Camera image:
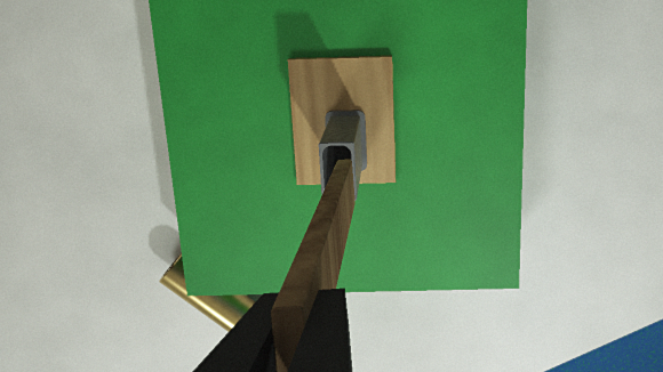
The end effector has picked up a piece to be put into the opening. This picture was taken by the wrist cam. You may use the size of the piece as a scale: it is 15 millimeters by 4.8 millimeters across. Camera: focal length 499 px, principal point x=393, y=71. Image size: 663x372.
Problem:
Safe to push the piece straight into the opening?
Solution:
Not yet. Swing the piece's rear end 8° farther from the camera, pivoting on its leading end. Turn it 3° clockwise, as seen from its rear end. Shift the piece 3.6 mm left and 6.3 mm farther from the camera. Then push it straight in.
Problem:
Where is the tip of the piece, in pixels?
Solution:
x=346, y=182
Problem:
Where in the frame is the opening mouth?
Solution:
x=337, y=172
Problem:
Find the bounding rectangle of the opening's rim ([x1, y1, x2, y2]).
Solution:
[322, 145, 352, 198]
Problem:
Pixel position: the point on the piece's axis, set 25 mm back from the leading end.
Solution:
x=337, y=209
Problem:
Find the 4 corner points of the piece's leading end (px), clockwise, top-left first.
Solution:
x=336, y=159, x=351, y=158, x=355, y=204, x=340, y=205
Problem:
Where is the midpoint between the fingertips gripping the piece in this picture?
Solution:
x=307, y=305
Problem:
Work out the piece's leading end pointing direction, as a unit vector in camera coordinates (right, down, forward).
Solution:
[0.00, -0.08, 1.00]
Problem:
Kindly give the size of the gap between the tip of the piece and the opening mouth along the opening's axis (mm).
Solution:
19.7
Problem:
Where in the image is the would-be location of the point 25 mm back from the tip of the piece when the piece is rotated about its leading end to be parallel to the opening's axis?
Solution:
x=337, y=221
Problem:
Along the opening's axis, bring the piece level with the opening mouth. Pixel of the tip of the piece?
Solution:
x=351, y=158
